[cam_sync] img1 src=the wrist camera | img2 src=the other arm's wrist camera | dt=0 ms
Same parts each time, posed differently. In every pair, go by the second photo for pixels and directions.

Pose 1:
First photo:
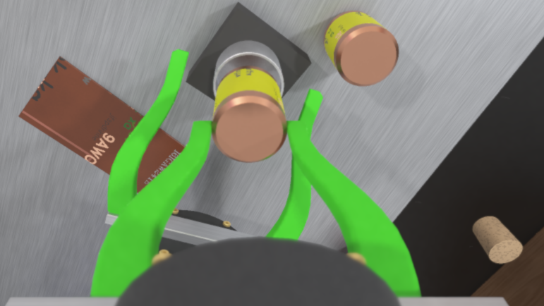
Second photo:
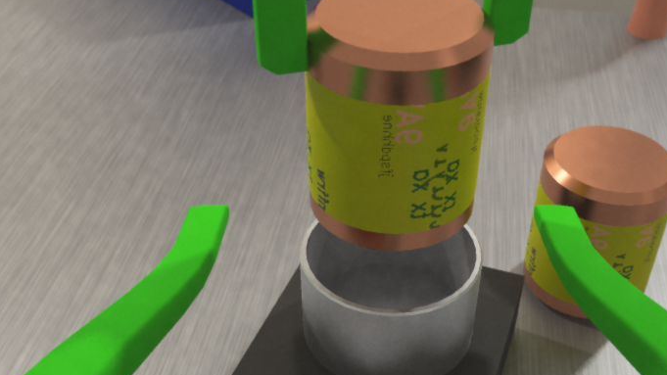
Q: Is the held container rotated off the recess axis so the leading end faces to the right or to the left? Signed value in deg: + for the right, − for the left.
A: 0.0
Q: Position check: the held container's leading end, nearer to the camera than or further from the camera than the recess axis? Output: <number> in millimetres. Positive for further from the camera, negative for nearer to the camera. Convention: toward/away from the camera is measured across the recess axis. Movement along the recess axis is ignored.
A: 0.2
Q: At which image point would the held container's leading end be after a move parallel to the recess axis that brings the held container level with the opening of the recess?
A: (389, 248)

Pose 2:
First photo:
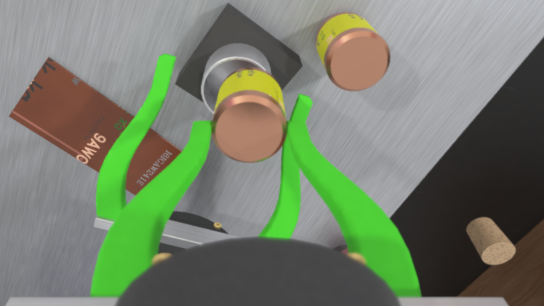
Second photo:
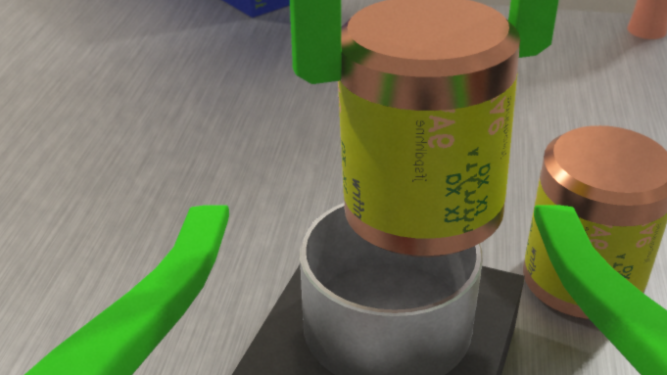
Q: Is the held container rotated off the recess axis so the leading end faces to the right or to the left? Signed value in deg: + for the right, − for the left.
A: 2.5
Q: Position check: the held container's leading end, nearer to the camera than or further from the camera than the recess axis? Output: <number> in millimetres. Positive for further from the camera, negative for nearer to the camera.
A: 3.1
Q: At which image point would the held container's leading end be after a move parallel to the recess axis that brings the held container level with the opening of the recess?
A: (421, 241)

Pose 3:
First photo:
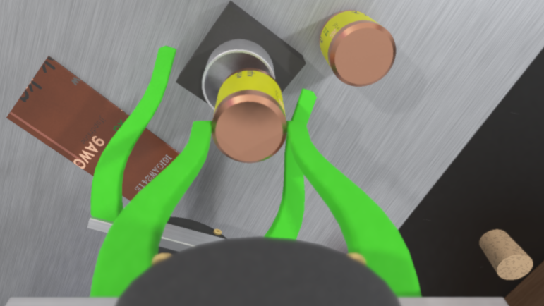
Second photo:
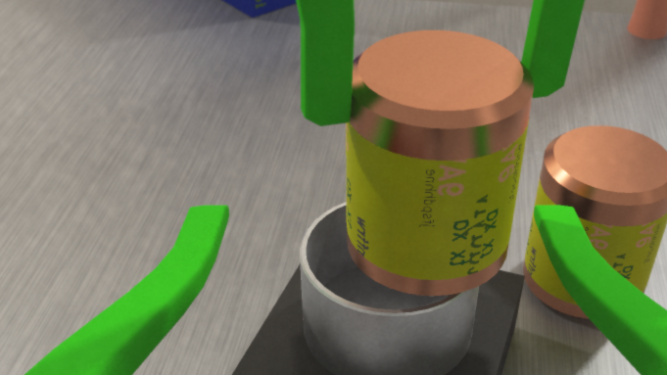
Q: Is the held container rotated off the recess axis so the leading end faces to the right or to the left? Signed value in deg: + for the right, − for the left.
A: 0.3
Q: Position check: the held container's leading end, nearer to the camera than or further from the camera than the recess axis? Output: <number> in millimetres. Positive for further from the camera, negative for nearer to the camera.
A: -2.2
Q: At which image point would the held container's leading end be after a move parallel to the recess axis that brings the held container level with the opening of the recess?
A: (425, 258)

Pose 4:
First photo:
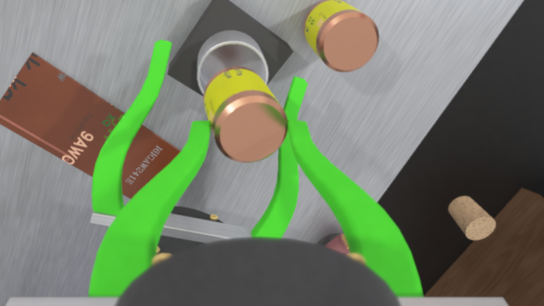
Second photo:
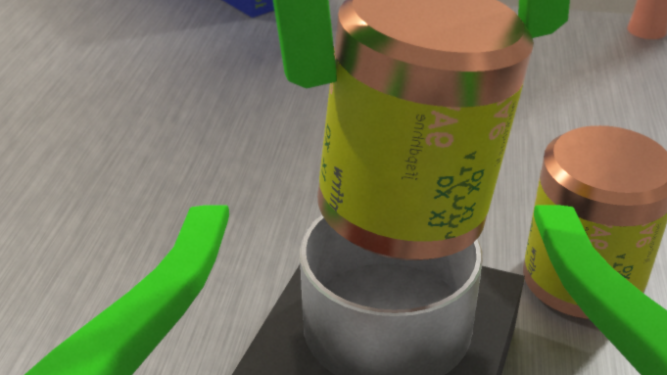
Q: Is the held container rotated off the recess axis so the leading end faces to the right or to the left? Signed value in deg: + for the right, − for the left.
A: -6.4
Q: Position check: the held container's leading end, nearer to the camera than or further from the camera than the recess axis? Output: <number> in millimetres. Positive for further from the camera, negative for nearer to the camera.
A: -4.8
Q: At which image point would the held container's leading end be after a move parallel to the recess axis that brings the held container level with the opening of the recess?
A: (397, 265)

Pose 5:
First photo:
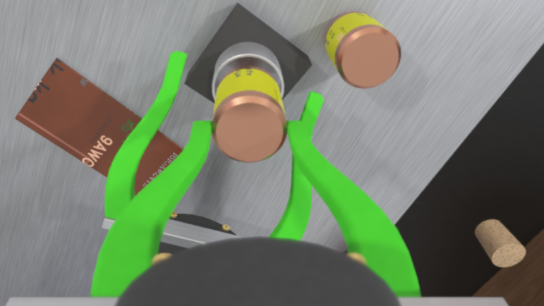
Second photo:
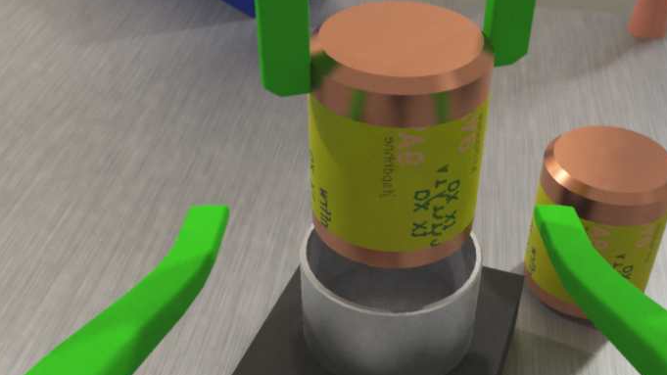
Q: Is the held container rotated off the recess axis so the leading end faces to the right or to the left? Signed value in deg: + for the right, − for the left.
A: 0.0
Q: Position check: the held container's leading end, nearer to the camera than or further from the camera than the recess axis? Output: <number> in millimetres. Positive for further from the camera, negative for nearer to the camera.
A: 0.0
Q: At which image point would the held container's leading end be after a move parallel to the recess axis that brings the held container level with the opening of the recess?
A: (391, 249)
